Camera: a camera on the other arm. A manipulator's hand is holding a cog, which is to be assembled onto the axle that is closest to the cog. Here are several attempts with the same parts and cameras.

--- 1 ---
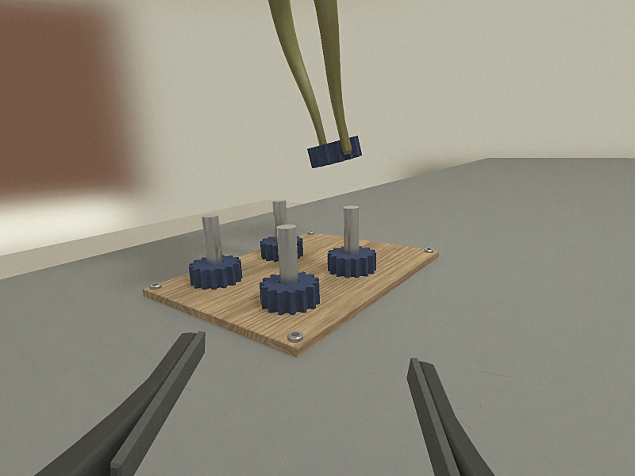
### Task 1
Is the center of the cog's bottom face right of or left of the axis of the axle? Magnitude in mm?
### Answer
8 mm left
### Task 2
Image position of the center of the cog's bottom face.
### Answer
(336, 161)
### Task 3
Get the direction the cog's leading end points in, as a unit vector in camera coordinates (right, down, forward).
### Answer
[0.25, 0.94, 0.22]

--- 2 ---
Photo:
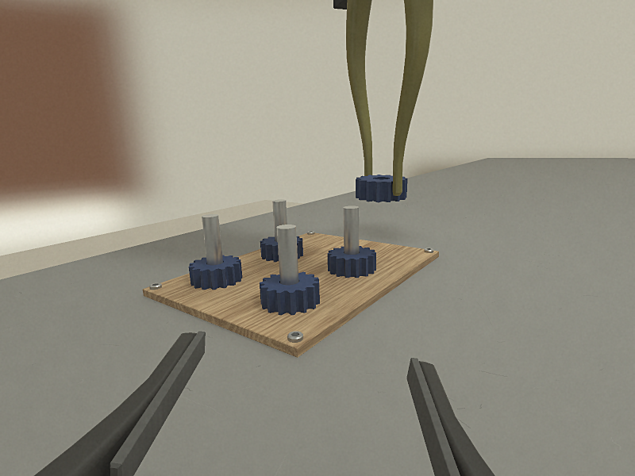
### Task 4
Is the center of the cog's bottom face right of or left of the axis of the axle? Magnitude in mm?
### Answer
18 mm right
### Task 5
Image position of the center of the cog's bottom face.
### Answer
(380, 197)
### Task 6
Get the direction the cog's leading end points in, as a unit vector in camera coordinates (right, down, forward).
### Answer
[0.02, 0.96, 0.29]

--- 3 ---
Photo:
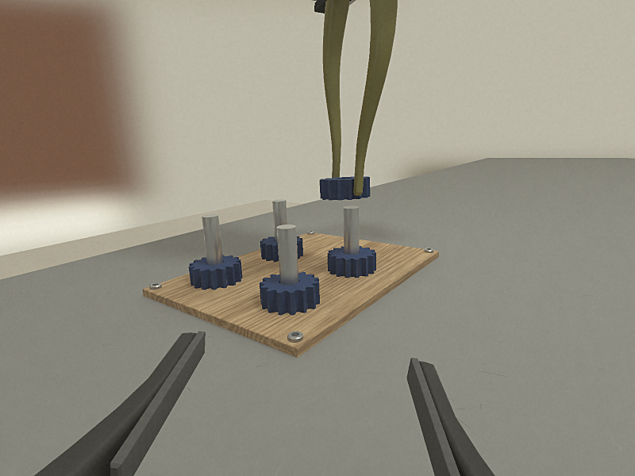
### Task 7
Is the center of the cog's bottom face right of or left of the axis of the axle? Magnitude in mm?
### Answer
4 mm left
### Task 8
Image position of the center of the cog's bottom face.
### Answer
(345, 197)
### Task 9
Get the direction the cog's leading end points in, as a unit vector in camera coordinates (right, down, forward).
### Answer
[0.06, 0.98, 0.21]

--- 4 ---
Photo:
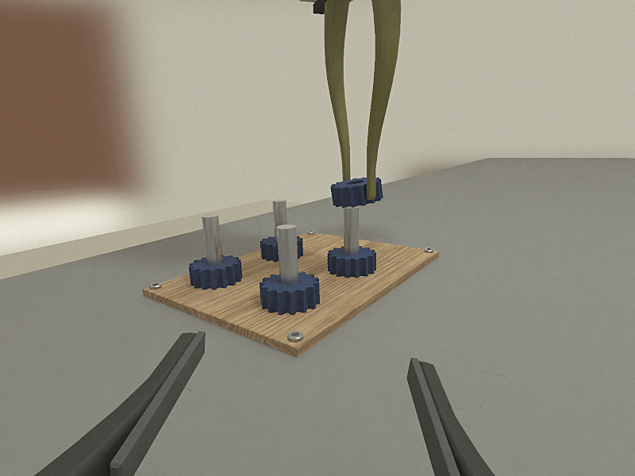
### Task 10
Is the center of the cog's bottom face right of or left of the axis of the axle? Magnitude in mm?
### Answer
4 mm right
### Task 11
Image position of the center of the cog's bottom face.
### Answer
(357, 201)
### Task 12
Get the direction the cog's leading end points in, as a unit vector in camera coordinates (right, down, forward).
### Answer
[0.16, 0.94, 0.29]

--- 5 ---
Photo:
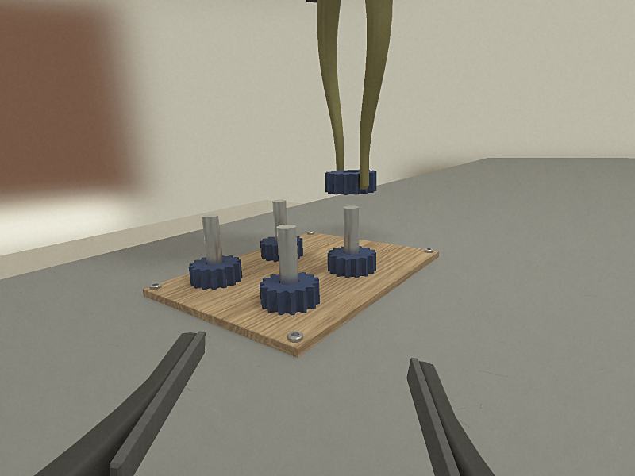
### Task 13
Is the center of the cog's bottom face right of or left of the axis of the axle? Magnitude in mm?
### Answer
0 mm
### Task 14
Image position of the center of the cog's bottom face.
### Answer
(350, 191)
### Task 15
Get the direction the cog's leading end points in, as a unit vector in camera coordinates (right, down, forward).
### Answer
[0.04, 0.97, 0.25]
